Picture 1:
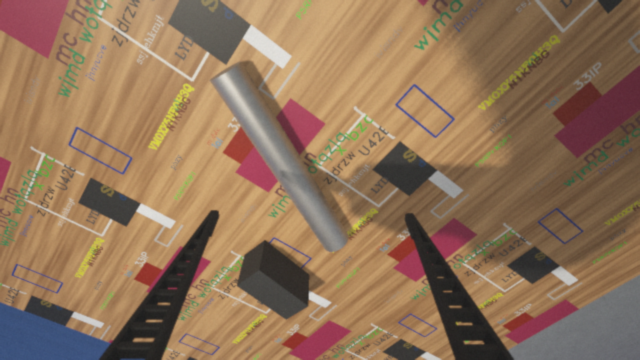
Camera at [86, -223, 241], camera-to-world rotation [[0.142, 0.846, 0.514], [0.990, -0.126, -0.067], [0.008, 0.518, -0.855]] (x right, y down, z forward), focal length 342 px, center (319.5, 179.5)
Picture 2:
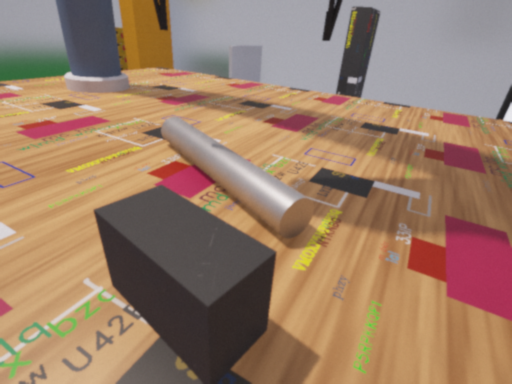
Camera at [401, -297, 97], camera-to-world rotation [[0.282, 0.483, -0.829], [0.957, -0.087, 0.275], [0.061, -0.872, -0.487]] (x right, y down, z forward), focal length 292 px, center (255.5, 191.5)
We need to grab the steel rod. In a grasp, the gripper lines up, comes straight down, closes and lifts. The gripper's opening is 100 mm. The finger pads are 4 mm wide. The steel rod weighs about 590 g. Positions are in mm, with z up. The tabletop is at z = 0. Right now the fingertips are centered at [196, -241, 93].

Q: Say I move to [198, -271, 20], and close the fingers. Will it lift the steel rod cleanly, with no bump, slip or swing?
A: No.

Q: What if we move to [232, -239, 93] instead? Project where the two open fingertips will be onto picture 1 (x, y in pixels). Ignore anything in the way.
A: [240, 261] and [409, 263]

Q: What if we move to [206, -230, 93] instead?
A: [245, 225] and [426, 227]

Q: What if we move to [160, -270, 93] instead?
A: [141, 161] and [345, 164]

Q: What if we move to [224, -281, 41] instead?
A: [195, 207] and [335, 210]

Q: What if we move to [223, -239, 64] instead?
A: [245, 219] and [398, 221]

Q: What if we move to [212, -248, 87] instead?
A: [219, 231] and [392, 233]

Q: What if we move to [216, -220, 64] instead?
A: [272, 206] and [429, 208]

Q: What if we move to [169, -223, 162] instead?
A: [197, 270] and [507, 274]
